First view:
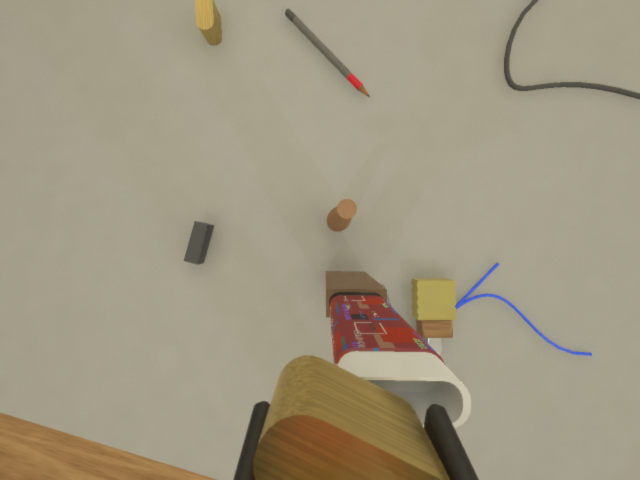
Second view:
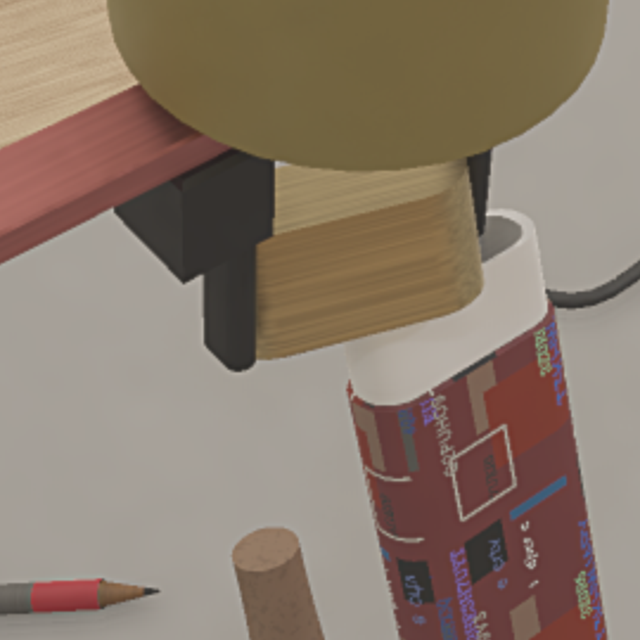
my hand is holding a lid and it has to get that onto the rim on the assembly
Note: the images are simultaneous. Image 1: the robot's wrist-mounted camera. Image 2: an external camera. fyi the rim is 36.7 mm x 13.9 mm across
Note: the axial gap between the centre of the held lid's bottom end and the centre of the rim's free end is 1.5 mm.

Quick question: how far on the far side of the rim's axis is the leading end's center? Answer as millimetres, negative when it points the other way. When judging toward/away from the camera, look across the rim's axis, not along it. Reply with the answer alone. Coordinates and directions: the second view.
-9.2

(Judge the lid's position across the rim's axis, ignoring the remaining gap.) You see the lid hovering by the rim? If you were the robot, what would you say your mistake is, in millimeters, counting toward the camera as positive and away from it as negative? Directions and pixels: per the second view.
+9.2 mm

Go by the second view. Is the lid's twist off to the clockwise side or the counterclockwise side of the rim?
clockwise

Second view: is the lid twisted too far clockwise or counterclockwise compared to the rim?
clockwise

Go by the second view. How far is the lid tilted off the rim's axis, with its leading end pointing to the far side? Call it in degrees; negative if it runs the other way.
2

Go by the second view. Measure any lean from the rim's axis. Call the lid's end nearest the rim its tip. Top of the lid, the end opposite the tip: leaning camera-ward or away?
Camera-ward
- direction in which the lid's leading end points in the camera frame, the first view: [0.02, 0.00, 1.00]

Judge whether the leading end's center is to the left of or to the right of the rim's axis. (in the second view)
left

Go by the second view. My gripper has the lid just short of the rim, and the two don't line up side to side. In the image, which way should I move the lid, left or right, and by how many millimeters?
Right, 13.9 mm
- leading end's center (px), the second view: x=354, y=305
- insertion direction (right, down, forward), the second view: [0.10, 0.89, 0.44]
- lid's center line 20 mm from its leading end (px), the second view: x=335, y=198
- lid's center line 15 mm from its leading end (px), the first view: x=353, y=457
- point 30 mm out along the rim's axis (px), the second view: x=406, y=102
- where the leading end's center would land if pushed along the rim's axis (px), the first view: x=346, y=403
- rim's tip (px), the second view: x=436, y=264
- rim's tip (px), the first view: x=405, y=402

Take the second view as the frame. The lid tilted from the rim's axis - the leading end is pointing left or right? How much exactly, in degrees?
left, 1°
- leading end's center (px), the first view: x=346, y=407
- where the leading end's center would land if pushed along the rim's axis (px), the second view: x=355, y=313

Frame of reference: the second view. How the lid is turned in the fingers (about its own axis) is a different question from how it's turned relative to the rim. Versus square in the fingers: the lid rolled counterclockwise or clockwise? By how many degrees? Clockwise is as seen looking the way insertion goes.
clockwise, 26°
